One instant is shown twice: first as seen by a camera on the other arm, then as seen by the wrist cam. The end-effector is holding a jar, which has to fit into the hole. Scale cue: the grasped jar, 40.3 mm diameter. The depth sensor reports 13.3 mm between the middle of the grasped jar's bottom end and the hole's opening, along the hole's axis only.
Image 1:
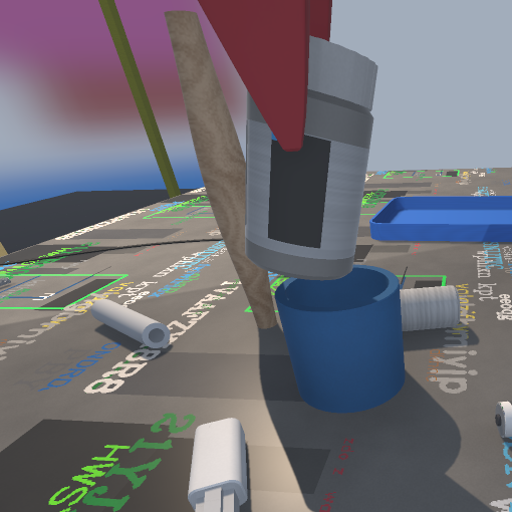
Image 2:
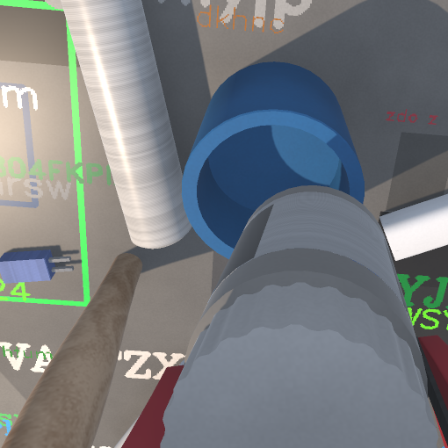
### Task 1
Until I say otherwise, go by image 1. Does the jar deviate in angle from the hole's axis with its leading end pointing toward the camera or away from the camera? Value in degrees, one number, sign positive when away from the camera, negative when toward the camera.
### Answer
-2
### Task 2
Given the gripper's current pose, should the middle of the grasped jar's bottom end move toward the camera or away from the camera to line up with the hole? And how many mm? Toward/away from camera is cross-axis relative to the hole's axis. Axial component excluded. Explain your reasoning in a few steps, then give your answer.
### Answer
Image 1: leading end at x=300, y=264, hole at x=337, y=285
Image 2: leading end at x=313, y=255, hole at x=273, y=195
Let g be the gap along the axis, d the offset away from image 1's camera, and s the offset to the right in image 1
s ≈ -13.3 mm
In image 1 it looks 9.5 mm out along the axis: 0.93 g + 0.36 d + 0.01 s = 9.5
In image 2 it looks 11.2 mm across the axis (right is positive): -0.96 d - 0.28 s = 11.2
Solving: g = 13.4 mm, d = -7.8 mm
Answer: 7.8 mm away
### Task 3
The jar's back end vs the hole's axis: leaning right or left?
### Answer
Right
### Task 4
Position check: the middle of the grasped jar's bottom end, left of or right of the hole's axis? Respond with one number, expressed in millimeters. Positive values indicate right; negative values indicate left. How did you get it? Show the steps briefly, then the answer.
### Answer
Leading end at x=300, y=264, hole at x=337, y=285
Gap along the axis ≈ 13.3 mm
Pushed straight in, it lands at x=307, y=296
Its miss has a component of 32.1 px left
Scale that way ≈ 2.41 px/mm
Offset = 32.1 / 2.41 = 13.3 mm
Answer: -13.3
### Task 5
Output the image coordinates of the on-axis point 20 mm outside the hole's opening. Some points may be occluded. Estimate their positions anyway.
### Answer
x=330, y=238
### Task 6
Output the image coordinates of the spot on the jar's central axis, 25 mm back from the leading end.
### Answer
x=305, y=196
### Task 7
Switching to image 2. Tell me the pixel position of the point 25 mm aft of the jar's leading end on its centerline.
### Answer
x=309, y=300
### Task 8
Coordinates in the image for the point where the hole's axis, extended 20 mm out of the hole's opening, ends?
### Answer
x=272, y=236
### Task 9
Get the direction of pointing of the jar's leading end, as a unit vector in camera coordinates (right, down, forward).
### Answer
[0.10, -0.11, 0.99]
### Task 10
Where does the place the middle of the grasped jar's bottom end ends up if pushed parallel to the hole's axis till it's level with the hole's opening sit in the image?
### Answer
x=310, y=226
